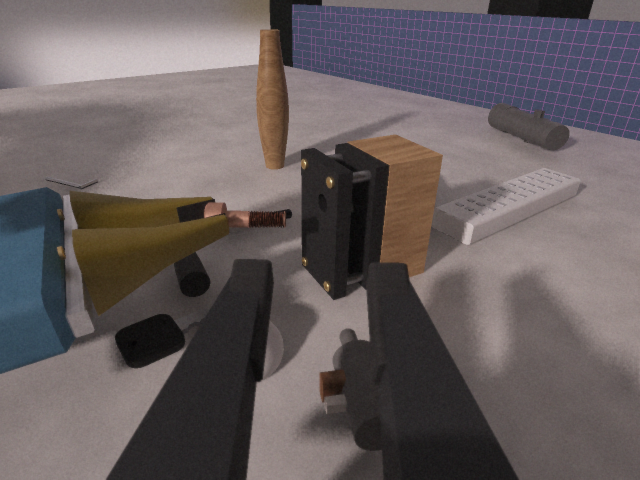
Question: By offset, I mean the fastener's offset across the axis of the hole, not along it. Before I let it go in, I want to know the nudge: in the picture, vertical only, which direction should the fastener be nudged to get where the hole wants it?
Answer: Up
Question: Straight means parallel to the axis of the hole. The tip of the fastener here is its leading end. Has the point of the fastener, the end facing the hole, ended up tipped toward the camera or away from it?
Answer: Toward the camera
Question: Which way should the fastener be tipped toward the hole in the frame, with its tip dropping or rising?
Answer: rising
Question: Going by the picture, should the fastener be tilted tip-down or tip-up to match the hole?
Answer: tip-up
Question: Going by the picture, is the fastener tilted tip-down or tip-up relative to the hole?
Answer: tip-down
